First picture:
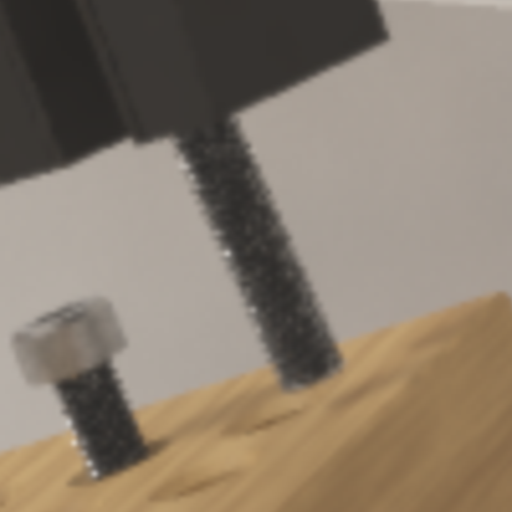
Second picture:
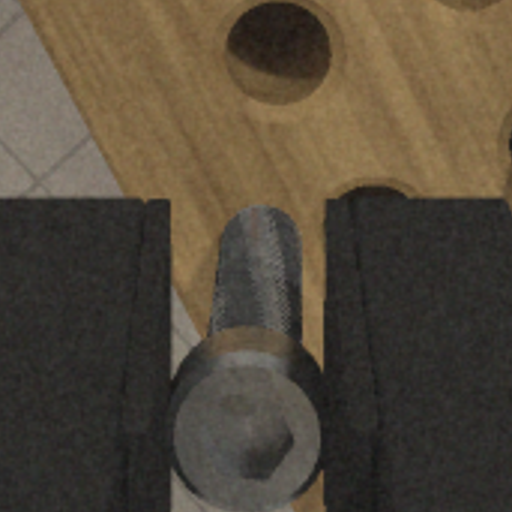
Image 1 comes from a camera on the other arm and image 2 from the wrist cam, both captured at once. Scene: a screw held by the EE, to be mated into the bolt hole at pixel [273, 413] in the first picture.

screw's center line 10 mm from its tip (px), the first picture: (254, 244)
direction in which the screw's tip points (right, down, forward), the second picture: [0.03, -0.09, 1.00]
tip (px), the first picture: (314, 378)
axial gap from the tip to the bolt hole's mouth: 2.2 mm
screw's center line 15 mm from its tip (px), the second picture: (254, 331)
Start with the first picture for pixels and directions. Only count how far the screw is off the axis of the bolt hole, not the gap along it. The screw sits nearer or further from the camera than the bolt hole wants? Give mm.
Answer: Nearer, 5.9 mm.
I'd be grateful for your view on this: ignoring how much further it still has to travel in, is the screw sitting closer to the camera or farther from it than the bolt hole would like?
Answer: closer
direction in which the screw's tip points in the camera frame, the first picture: [0.41, 0.85, 0.33]
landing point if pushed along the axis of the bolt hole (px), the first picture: (326, 408)
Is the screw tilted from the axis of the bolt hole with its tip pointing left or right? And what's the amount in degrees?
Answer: right, 2°
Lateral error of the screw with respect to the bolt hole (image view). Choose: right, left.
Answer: Right
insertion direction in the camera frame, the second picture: [0.01, -0.15, 0.99]
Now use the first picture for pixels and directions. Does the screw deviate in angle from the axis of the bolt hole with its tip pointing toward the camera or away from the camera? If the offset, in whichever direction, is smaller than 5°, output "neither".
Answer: neither
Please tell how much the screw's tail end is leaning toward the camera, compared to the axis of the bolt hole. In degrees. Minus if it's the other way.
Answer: 3
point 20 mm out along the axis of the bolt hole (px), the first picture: (162, 143)
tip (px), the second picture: (261, 243)
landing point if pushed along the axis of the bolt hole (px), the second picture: (261, 229)
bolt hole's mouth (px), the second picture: (374, 240)
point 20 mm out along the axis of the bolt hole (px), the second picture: (395, 383)
